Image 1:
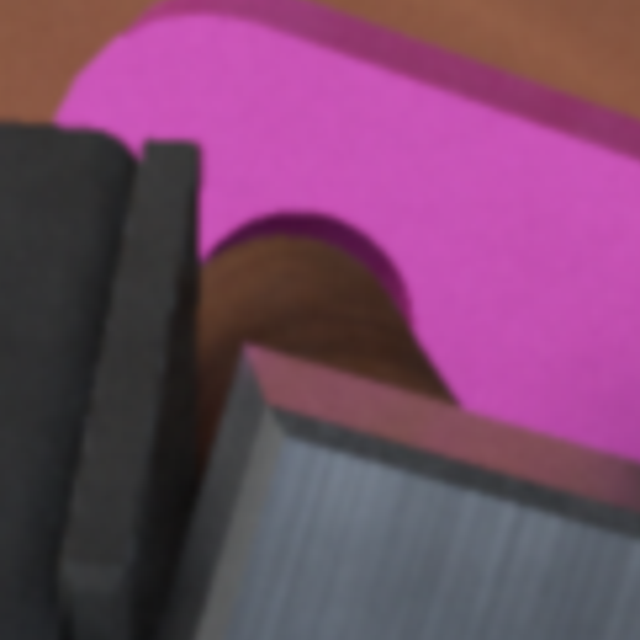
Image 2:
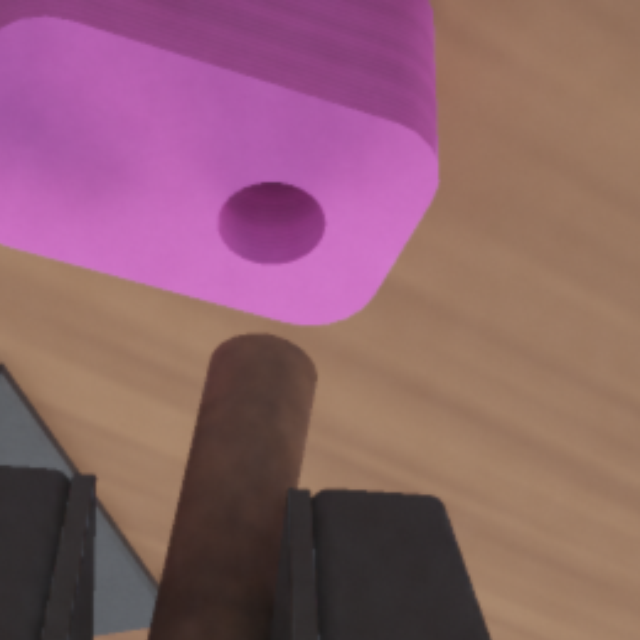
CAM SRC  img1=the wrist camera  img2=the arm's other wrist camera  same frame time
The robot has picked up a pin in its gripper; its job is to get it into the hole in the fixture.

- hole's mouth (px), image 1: (298, 327)
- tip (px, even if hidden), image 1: (282, 358)
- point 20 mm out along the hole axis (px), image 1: (268, 430)
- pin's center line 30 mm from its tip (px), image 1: (368, 558)
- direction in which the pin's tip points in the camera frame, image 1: [-0.11, -0.26, 0.96]
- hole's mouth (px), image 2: (271, 224)
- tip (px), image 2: (264, 364)
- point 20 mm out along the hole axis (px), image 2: (263, 425)
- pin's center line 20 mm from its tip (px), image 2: (219, 586)
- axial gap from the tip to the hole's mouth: 13.3 mm
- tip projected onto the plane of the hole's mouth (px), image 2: (270, 235)
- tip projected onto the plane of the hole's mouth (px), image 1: (300, 296)
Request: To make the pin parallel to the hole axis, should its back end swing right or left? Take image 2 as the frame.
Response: right
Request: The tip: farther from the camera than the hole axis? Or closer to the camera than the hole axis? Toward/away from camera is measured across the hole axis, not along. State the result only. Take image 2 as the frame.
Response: farther
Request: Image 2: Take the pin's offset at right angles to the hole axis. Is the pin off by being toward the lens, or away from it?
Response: Away from the lens, 1.1 mm.
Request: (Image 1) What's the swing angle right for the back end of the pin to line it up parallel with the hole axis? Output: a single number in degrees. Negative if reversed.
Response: -7.0
